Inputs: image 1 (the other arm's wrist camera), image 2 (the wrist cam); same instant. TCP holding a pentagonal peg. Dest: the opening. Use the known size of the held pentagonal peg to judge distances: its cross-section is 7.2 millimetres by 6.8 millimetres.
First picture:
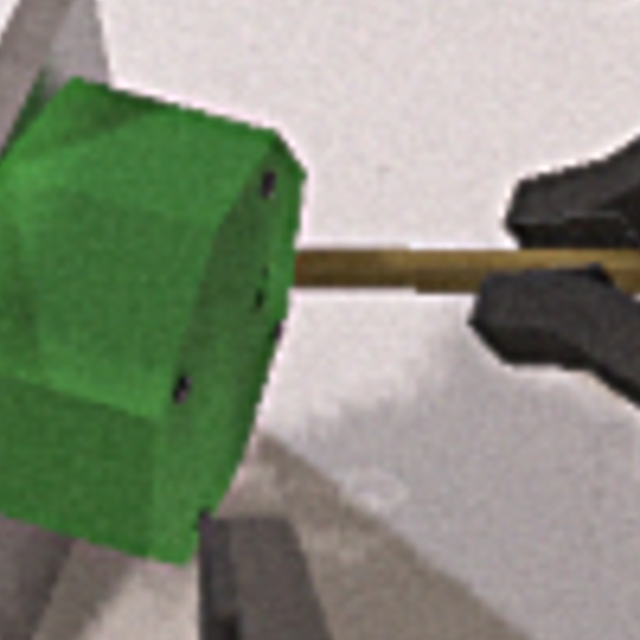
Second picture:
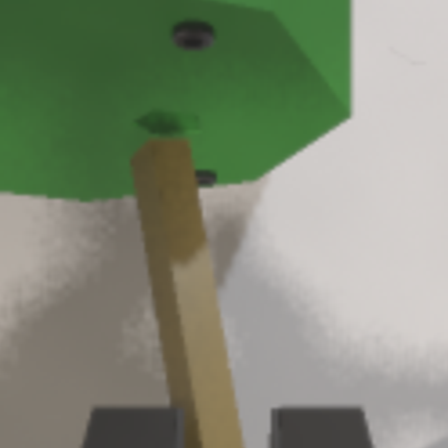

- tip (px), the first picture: (299, 271)
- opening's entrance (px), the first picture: (263, 288)
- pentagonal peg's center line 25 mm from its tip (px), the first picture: (454, 272)
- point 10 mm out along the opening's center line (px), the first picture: (321, 304)
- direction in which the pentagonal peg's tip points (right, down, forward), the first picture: [-0.96, -0.03, 0.27]
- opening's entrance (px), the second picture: (168, 123)
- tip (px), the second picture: (163, 153)
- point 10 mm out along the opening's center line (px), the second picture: (168, 205)
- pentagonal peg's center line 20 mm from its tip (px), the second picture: (191, 319)
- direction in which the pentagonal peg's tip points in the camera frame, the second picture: [-0.17, -0.96, 0.22]
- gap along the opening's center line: 6.6 mm
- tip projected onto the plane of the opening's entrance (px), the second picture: (163, 95)
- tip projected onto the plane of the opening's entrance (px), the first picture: (260, 260)

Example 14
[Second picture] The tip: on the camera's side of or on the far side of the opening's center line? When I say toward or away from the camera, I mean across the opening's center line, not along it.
camera's side

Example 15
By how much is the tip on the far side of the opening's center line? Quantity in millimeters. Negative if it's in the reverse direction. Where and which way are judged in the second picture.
-8.8

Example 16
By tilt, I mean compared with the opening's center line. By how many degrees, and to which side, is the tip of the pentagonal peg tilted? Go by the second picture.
9° to the left

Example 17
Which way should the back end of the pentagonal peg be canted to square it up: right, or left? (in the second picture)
It should be canted left.

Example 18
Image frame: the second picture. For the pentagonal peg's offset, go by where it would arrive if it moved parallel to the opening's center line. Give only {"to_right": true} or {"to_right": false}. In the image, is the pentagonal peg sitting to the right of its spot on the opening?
{"to_right": false}

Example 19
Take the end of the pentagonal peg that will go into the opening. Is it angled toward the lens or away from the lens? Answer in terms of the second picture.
Away from the lens

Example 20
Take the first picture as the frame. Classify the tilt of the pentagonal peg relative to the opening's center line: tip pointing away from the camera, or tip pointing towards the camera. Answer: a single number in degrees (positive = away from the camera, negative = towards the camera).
+6

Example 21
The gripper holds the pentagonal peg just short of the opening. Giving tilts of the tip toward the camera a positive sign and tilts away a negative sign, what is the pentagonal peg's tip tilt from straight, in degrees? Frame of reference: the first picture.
-6°
